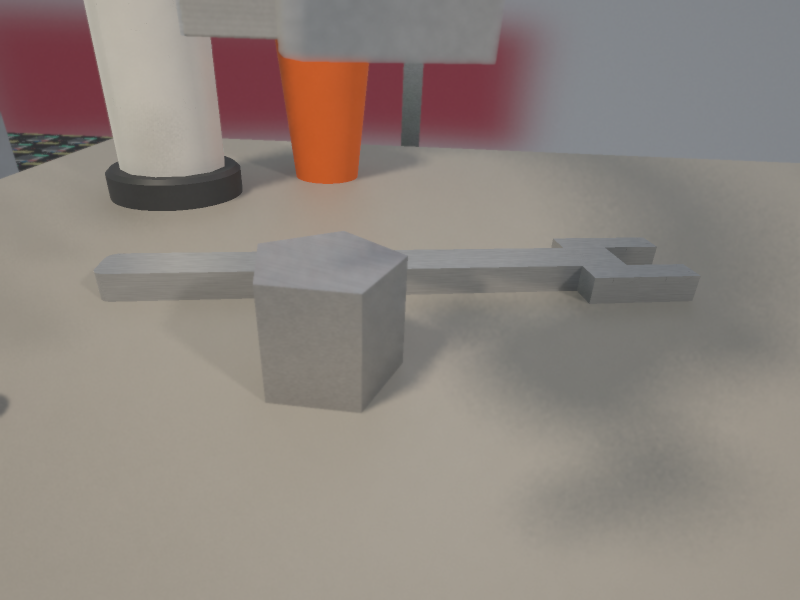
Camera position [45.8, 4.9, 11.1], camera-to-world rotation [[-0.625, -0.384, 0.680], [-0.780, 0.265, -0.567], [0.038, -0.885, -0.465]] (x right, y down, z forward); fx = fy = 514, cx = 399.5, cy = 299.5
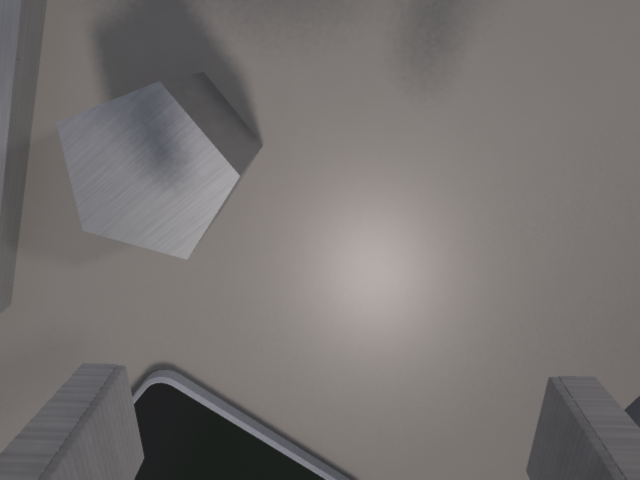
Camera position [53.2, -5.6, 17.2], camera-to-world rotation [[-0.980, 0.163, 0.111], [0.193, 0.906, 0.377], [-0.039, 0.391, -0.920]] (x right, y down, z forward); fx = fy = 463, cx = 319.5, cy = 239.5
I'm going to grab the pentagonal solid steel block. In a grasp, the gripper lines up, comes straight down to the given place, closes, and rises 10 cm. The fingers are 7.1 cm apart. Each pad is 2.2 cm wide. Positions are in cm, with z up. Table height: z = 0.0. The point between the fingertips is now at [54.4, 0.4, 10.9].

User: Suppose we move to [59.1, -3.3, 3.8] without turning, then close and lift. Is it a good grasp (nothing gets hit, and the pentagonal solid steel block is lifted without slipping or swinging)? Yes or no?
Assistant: Yes

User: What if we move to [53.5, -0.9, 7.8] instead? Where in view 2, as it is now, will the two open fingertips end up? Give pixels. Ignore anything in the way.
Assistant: [206, 266] and [521, 272]

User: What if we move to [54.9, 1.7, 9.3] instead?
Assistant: [160, 408] and [483, 418]

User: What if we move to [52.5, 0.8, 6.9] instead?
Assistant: [271, 301] and [553, 307]
